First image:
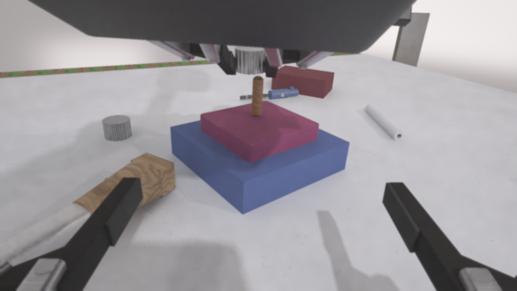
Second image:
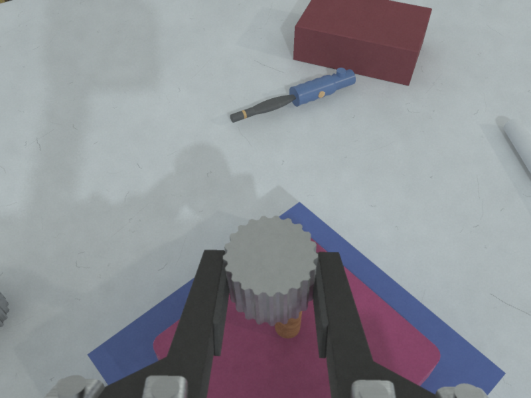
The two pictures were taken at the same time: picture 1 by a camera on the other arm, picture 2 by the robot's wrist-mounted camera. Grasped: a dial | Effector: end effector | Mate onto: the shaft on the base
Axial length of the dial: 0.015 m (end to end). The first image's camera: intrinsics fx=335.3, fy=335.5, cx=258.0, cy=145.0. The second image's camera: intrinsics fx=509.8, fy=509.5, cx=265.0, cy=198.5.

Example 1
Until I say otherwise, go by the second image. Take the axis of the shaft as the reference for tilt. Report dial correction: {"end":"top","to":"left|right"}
{"end":"top","to":"right"}
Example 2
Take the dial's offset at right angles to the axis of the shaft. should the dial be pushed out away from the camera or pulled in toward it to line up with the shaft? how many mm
pushed out away from the camera, 4.6 mm
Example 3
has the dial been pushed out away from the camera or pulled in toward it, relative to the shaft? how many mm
pulled in toward the camera, 4.6 mm
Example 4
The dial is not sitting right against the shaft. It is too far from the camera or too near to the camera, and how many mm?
Too near to the camera, by 4.6 mm.
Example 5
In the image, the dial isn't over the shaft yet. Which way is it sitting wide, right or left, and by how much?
Left, 4.8 mm
